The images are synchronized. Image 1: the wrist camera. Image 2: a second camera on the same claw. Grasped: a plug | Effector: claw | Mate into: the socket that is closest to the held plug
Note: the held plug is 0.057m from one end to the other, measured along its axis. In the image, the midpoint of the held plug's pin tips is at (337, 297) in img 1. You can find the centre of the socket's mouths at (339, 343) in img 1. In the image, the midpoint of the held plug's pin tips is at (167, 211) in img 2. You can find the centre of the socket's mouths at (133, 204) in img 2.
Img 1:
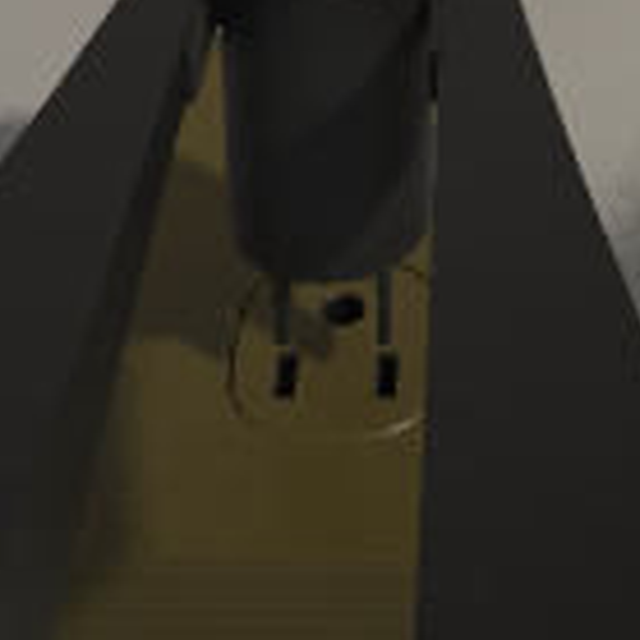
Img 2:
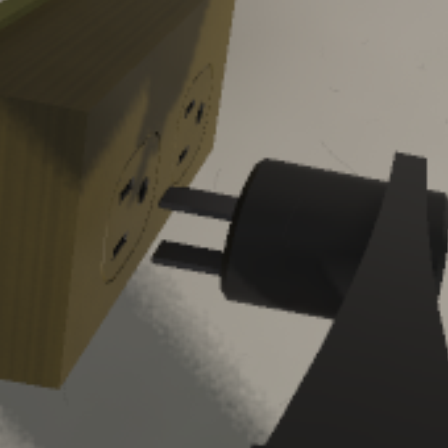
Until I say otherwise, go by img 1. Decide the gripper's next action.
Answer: It's lined up and straight, so slide it straight in.

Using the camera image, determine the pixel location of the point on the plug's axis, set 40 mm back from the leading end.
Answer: (329, 27)

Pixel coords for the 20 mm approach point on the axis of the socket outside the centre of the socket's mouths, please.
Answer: (335, 214)

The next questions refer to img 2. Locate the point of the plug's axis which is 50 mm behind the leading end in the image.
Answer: (405, 256)

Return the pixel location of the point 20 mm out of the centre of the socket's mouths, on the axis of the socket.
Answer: (229, 223)

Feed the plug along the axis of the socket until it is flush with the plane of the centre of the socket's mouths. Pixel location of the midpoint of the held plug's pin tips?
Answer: (133, 204)

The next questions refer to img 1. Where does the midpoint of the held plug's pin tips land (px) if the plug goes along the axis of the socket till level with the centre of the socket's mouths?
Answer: (339, 342)
